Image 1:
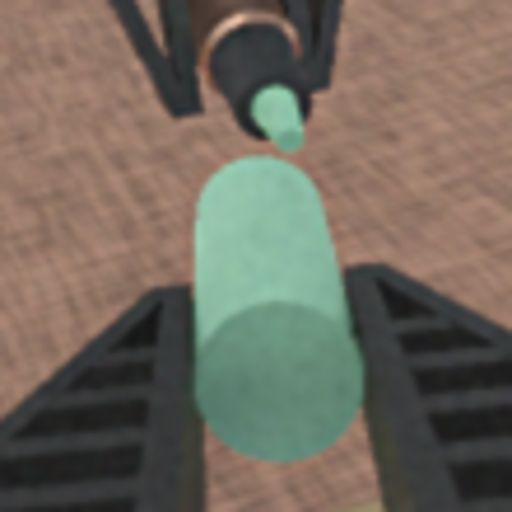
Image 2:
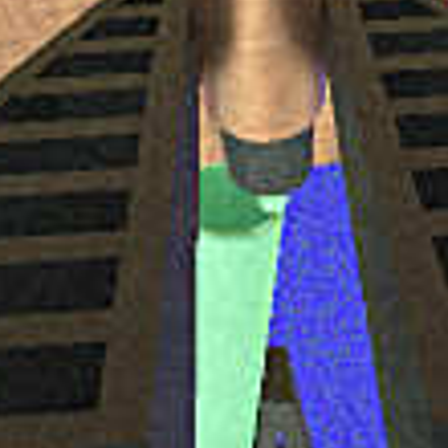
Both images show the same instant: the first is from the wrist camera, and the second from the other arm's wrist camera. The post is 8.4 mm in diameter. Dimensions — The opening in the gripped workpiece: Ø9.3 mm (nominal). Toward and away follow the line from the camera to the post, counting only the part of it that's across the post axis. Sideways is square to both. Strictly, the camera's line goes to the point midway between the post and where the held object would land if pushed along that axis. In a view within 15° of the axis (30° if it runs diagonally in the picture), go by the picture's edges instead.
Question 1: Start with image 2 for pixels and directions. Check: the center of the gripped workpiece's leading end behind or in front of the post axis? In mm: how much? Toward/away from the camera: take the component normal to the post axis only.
Behind, 4 mm

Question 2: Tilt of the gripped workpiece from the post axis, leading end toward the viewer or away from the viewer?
Away

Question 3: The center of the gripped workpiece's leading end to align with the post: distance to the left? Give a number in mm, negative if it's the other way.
-4

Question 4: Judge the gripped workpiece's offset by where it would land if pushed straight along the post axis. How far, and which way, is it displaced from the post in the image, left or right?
4 mm left

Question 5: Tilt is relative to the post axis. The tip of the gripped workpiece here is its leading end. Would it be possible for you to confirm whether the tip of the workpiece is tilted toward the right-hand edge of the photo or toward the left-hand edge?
It is tilted toward the right-hand edge.

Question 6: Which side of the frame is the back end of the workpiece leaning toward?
Left

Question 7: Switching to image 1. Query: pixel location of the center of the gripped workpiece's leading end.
x=259, y=217

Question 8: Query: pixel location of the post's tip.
x=290, y=141

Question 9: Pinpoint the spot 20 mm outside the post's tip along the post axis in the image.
x=355, y=276

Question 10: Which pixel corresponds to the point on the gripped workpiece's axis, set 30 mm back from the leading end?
x=275, y=354

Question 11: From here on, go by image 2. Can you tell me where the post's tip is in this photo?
x=272, y=199

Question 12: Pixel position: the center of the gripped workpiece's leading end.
x=225, y=198

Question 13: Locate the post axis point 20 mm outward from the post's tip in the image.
x=281, y=318

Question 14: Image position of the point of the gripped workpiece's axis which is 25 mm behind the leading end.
x=201, y=408

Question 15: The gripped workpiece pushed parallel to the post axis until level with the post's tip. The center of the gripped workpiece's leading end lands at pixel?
x=221, y=166

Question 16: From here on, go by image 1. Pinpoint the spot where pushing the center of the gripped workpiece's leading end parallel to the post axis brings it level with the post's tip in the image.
x=246, y=184

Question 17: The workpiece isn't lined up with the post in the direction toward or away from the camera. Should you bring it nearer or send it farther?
Nearer
